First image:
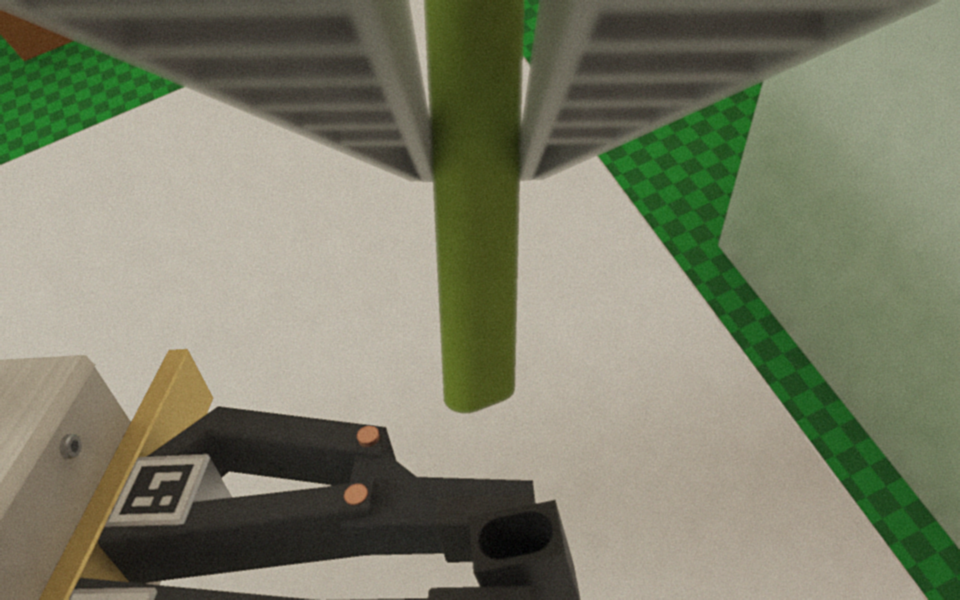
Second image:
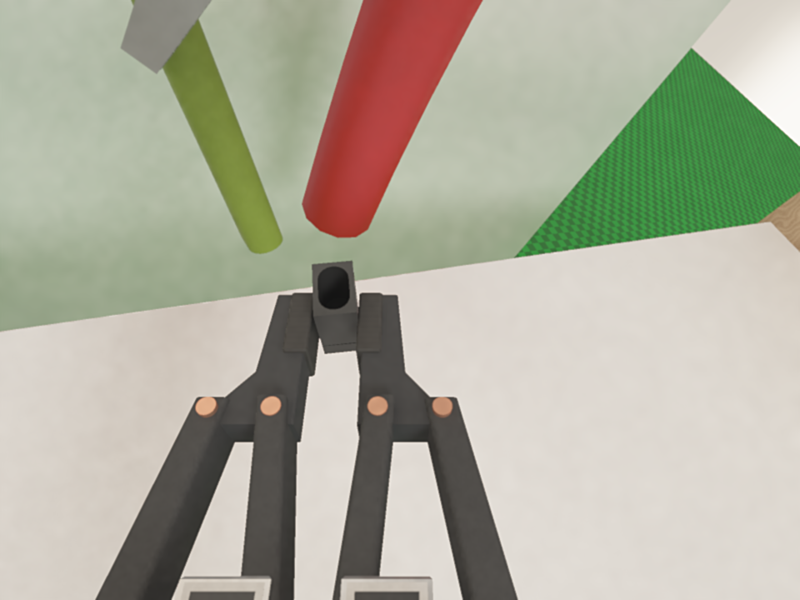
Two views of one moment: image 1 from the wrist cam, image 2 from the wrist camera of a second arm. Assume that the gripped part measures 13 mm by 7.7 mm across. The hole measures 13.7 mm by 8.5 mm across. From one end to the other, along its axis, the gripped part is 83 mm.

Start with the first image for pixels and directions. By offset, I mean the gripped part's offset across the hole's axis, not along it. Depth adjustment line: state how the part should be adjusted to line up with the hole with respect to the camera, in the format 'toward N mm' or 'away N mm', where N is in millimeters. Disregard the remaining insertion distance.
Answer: toward 13.2 mm

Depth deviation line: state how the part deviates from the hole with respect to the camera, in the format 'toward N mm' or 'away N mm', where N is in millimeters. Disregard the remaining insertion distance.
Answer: away 13.2 mm

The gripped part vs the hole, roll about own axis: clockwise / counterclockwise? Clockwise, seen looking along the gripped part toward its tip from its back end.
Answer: Counterclockwise

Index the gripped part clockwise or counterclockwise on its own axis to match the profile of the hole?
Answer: Clockwise

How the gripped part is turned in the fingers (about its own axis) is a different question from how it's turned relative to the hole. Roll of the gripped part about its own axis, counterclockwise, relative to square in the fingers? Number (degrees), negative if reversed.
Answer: +28

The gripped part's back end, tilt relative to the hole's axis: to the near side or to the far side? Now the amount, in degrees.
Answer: Far side, 4°
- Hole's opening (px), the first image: (515,535)
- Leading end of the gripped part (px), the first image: (479,393)
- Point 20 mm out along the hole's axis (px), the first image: (491,469)
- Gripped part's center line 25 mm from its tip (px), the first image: (478,269)
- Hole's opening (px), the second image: (333,287)
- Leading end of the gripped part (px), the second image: (261,236)
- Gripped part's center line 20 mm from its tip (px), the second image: (227,155)
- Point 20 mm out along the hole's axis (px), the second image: (324,241)
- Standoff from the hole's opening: 23.7 mm
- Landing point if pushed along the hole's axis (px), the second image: (282,292)
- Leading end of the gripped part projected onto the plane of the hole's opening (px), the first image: (507,473)

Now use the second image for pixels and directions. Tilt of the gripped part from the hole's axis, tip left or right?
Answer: Right

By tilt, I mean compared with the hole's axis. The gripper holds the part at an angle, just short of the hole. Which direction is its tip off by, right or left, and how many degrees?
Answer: Right, 3 degrees
